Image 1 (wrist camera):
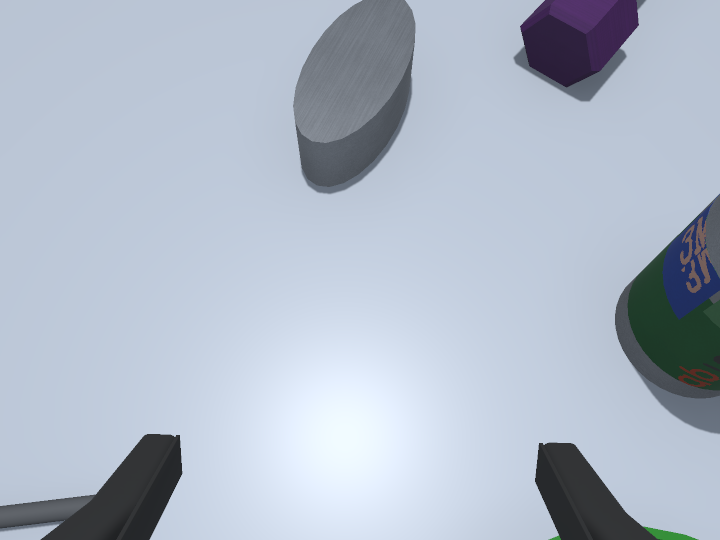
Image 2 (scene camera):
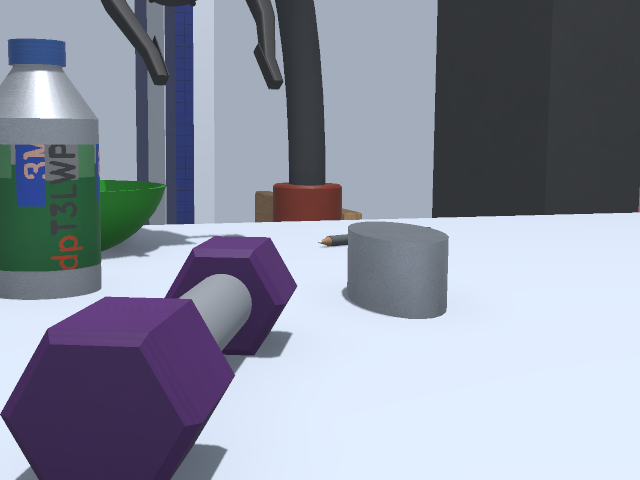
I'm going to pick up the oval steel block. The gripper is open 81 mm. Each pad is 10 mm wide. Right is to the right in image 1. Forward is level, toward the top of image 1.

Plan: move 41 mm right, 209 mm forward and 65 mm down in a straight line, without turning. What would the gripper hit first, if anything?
Nothing
